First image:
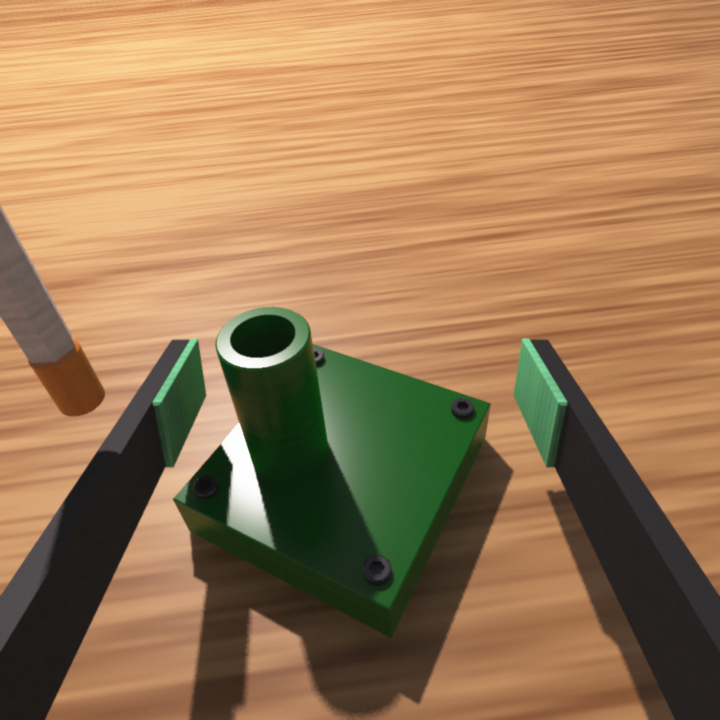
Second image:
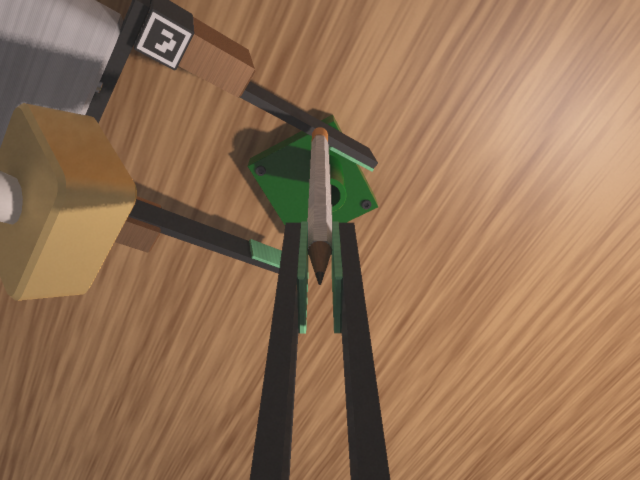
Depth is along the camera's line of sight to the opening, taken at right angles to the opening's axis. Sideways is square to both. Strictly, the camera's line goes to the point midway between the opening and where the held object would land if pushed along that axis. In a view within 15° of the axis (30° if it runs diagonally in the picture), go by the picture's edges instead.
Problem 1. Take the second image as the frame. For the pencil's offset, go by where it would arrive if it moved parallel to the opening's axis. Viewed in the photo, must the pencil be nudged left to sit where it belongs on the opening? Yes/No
No
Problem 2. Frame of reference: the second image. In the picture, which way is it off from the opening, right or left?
left
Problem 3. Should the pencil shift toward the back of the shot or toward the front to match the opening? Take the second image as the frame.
Toward the back
